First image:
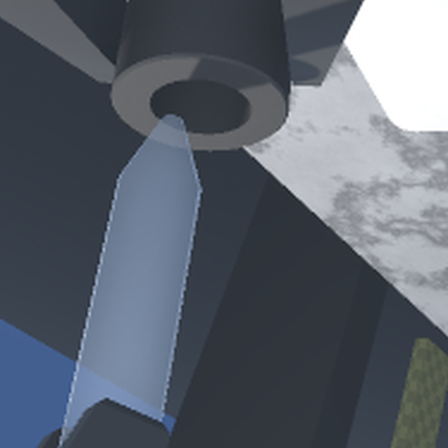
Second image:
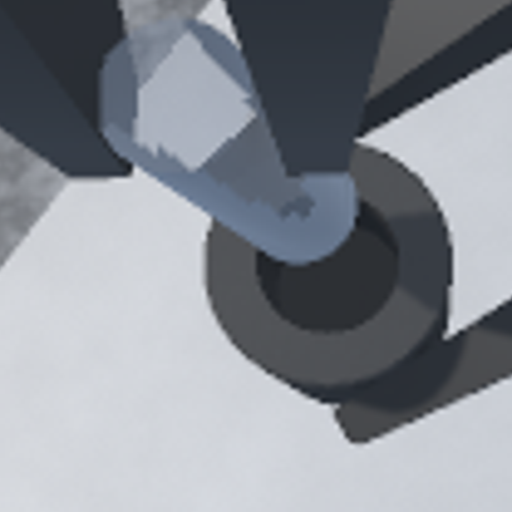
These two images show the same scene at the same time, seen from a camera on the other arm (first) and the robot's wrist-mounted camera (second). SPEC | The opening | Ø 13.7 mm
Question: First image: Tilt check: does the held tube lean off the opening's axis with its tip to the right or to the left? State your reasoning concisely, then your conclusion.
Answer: Tip at (173, 119)
30 mm back along its center line: (127, 350)
If it were straight, that would be at (143, 344)
The difference has a component of 15.6 px to the left
At about 8.97 px/mm, that's 15.6 / 8.97 = 1.7 mm
Its back end leans asin(1.7 / 30) = 3° that way, so its tip points to the right
Final answer: Right
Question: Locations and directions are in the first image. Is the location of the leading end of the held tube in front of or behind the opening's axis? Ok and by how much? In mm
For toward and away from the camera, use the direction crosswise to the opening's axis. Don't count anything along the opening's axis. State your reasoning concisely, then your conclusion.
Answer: Tip at (173, 119), opening at (201, 108)
Gap along the axis ≈ 2.6 mm
Pushed straight in, it lands at (175, 103)
Its miss has a component of 2.2 px toward the viewer
Scale that way ≈ 3.97 px/mm
Offset = 2.2 / 3.97 = 0.6 mm
Final answer: In front, 0.6 mm
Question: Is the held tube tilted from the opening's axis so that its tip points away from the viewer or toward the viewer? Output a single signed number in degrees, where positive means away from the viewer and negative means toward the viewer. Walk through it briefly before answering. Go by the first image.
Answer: If it were straight, the held tube would be seen about 59° from end-on
It's seen about 65° from end-on
Its back end leans 65 - 59 = 6° away from the viewer, so its tip points toward the viewer
Final answer: -6
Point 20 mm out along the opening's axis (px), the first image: (185, 245)
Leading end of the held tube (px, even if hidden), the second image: (319, 221)
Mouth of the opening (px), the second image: (328, 261)
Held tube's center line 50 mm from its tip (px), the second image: (180, 101)
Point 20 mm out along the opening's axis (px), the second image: (313, 232)
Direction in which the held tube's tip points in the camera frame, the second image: [0.11, 0.19, 0.98]
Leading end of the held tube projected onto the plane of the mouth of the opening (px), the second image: (321, 225)
